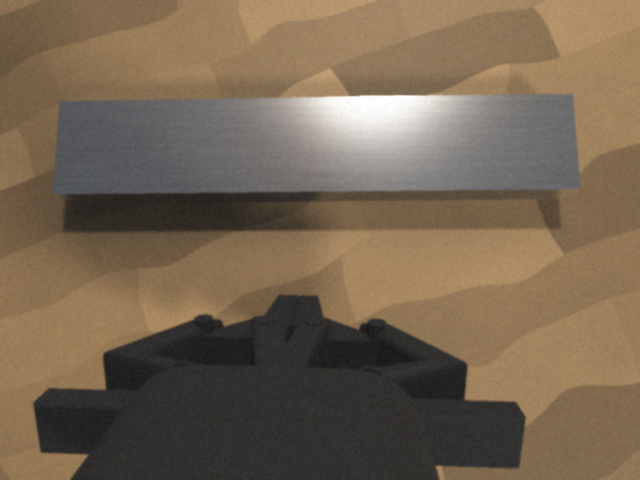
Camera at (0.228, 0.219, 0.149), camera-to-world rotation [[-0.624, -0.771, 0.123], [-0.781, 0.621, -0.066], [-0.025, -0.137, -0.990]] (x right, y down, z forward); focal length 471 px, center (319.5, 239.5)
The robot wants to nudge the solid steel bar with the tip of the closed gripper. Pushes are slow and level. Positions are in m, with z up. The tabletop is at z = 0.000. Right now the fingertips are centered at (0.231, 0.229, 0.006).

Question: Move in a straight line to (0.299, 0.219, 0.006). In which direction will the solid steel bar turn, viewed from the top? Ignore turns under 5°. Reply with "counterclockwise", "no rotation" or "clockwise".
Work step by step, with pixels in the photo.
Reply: The push goes from (298, 320) to (191, 132).
In the photo, it goes mostly up.
The center of mass is at (313, 151).
The push's line passes left of the center of mass.
Pushing up, left of the center of mass, turns it clockwise.
Answer: clockwise

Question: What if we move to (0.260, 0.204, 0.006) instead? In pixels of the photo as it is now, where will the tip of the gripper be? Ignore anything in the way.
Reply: (303, 195)

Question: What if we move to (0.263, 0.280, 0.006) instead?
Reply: (102, 343)

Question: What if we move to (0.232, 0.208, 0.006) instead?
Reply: (352, 272)
